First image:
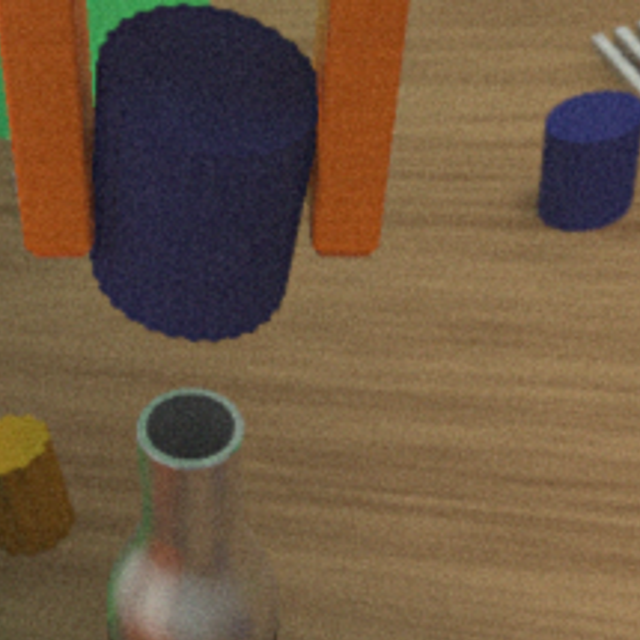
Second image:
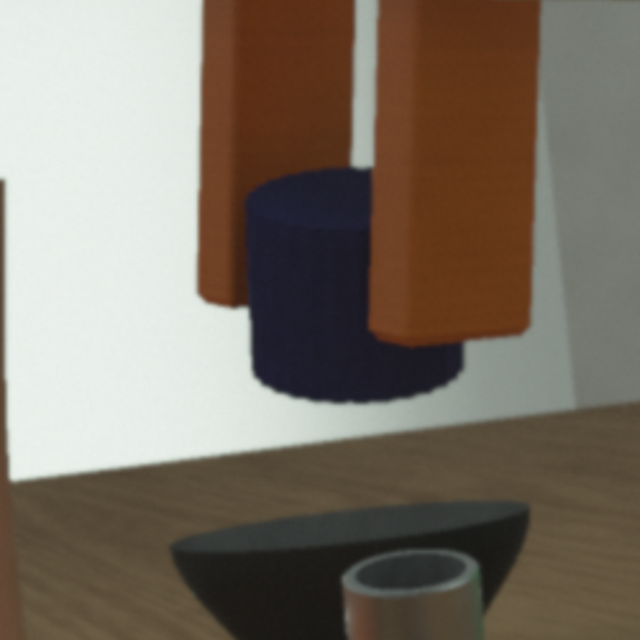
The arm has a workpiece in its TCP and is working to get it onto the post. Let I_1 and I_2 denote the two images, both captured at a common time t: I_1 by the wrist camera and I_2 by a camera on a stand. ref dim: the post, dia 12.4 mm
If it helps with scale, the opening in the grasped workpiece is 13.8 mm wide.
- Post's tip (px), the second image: (410,571)
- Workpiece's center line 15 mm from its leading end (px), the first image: (210,86)

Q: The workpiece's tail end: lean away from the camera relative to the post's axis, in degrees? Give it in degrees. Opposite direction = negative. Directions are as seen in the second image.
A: -6

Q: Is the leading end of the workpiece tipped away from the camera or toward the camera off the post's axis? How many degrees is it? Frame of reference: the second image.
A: Away, 6°
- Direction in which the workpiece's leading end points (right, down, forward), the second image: [0.01, 0.96, 0.29]
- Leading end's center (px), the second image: (358,366)
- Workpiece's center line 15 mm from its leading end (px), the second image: (354,203)
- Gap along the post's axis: 20.1 mm
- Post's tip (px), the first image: (190,426)
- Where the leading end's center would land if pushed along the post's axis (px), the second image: (378,582)
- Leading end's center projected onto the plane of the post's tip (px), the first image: (191,451)

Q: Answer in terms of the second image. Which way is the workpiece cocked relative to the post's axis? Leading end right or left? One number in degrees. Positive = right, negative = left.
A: -4
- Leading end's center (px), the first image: (189,269)

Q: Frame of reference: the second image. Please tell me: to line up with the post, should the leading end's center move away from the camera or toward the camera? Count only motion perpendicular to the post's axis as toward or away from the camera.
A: Away
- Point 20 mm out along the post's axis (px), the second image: (390,357)
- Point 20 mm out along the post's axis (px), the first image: (188,243)
